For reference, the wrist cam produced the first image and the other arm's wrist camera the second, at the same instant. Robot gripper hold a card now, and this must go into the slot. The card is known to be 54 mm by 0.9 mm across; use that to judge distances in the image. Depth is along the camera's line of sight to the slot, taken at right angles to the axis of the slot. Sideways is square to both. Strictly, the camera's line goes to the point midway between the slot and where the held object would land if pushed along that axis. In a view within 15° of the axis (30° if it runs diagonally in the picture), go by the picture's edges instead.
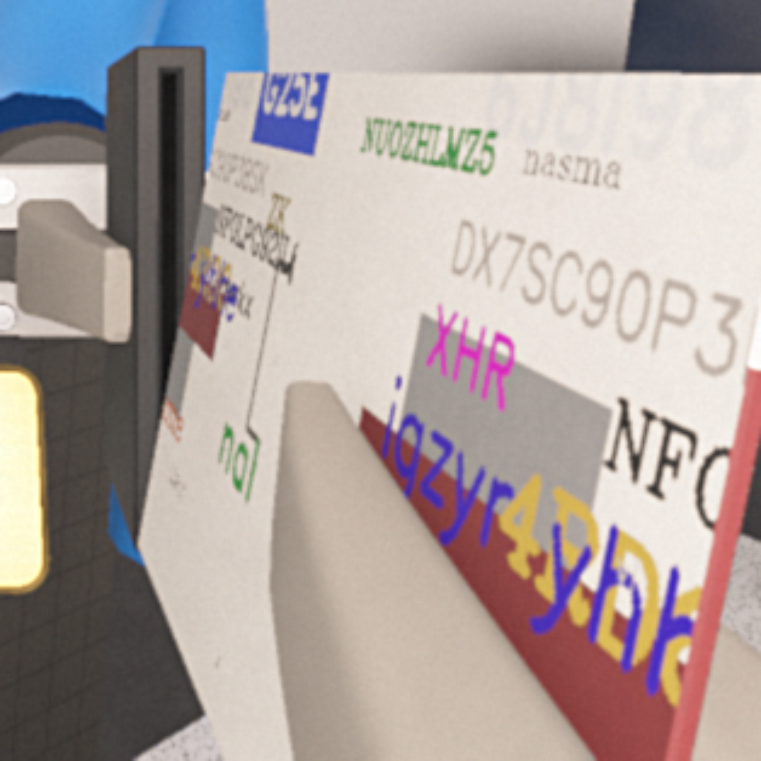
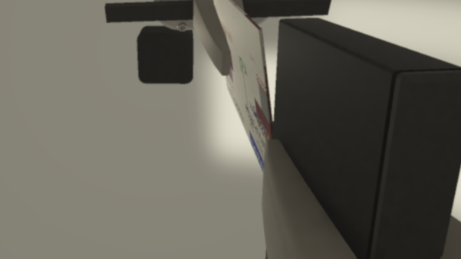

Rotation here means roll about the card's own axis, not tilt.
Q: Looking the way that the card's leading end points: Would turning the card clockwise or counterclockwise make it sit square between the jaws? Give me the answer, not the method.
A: counterclockwise
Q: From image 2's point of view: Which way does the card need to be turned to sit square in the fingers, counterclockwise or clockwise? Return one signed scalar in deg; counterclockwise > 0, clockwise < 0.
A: -9
